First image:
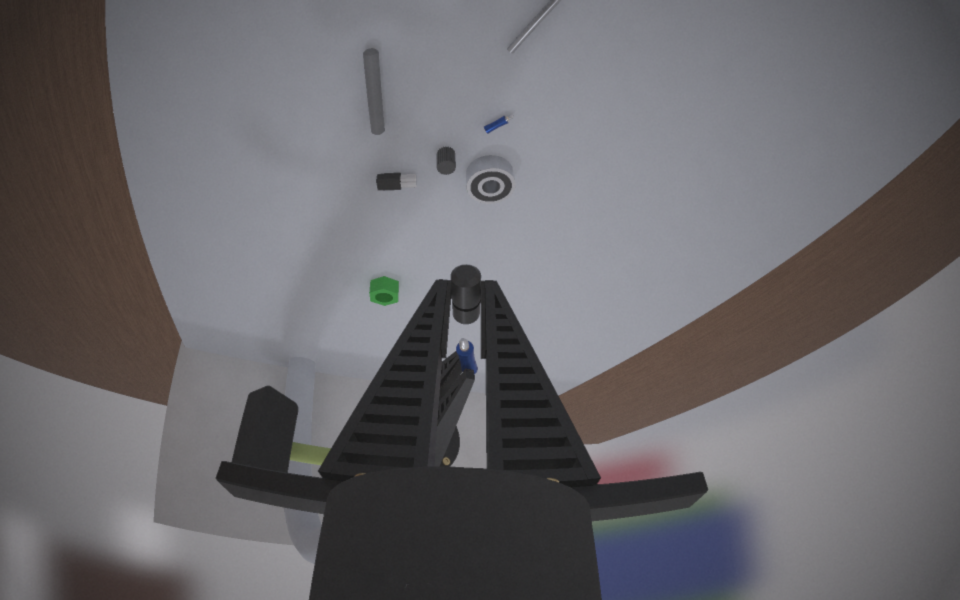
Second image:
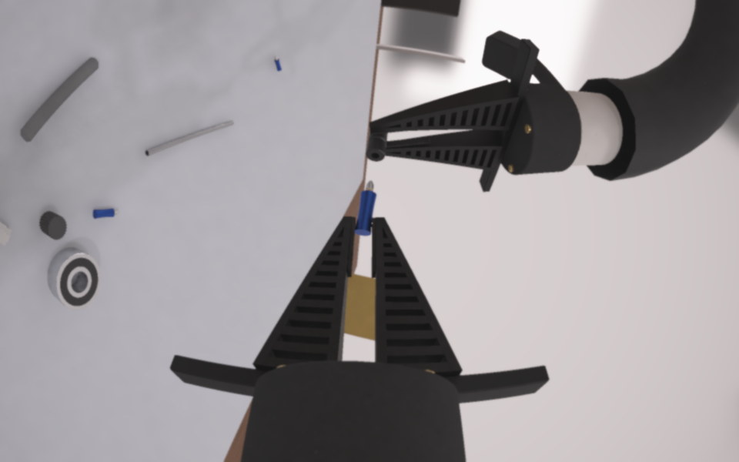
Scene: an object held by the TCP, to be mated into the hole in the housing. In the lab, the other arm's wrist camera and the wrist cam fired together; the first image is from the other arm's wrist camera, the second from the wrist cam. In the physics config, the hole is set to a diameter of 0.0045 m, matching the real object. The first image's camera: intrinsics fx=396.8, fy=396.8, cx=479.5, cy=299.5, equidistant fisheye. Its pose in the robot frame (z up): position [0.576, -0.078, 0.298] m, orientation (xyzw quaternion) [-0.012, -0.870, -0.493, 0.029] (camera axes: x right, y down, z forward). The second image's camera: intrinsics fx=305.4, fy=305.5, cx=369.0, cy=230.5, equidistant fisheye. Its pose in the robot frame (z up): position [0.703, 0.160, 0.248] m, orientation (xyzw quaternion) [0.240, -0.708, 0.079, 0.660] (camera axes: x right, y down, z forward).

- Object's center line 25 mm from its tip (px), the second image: (363, 227)
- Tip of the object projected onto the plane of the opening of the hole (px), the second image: (375, 153)
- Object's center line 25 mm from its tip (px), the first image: (469, 366)
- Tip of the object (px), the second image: (370, 181)
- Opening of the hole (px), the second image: (375, 155)
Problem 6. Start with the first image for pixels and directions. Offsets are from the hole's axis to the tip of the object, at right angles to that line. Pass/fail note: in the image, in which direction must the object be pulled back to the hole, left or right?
Right
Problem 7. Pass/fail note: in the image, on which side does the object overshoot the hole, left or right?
Left
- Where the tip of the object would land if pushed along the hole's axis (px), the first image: (462, 313)
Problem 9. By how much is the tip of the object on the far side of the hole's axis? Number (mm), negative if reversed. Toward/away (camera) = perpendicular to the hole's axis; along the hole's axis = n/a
0.0
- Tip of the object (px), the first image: (462, 339)
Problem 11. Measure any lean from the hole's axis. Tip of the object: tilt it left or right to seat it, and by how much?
Right by 6°
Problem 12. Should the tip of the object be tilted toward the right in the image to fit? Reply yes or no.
yes
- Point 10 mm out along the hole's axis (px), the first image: (466, 328)
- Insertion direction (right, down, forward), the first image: [0.02, -0.61, -0.80]
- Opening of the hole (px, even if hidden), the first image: (466, 313)
